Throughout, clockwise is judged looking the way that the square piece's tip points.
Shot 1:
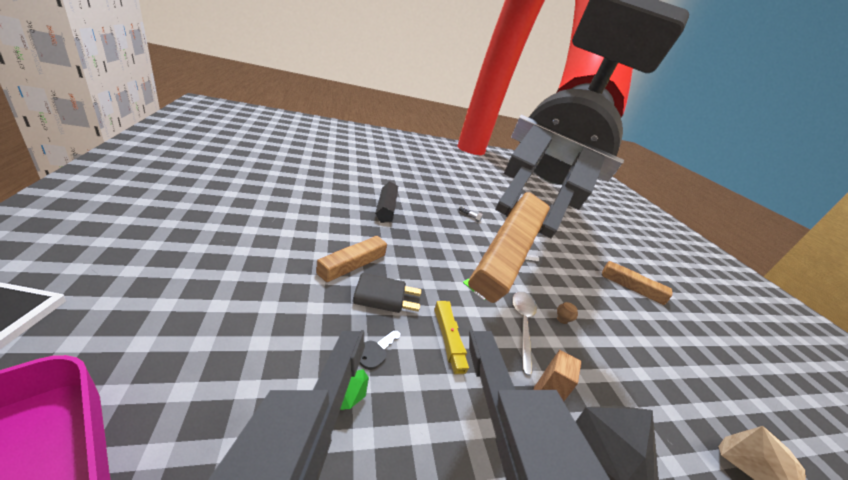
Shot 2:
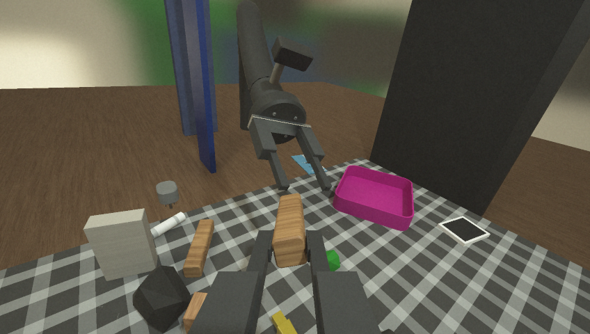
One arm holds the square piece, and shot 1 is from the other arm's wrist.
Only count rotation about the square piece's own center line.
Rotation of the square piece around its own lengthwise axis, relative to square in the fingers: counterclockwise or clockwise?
counterclockwise
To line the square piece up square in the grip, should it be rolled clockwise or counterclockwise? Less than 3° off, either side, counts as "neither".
clockwise
